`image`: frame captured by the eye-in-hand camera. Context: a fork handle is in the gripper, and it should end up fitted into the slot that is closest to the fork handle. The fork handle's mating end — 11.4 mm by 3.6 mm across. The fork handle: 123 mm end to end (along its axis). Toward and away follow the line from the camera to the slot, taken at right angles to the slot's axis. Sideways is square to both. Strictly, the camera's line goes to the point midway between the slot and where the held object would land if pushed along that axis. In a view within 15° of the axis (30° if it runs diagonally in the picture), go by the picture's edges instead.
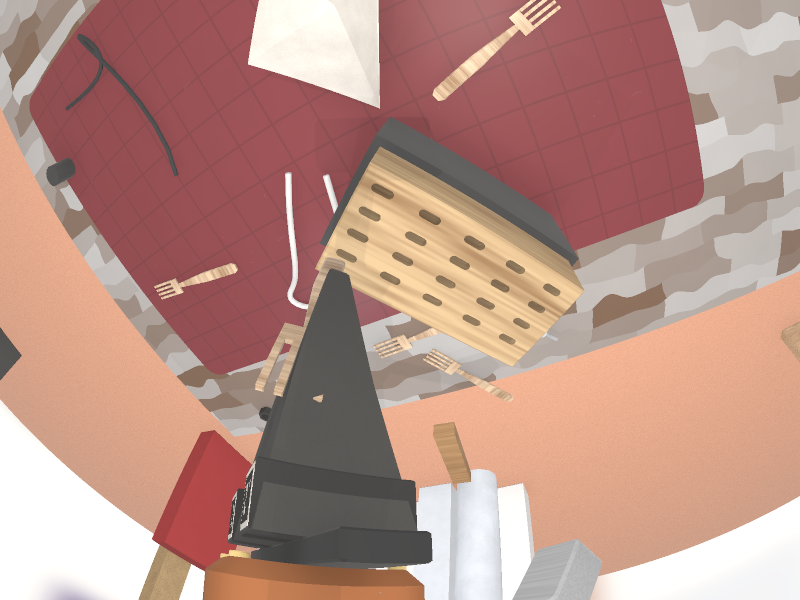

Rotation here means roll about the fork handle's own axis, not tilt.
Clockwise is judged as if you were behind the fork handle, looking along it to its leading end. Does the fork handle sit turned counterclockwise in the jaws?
yes

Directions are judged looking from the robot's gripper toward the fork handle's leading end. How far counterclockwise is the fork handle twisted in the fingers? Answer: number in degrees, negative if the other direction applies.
13

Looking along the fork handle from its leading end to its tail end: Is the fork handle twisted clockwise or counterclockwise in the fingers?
clockwise
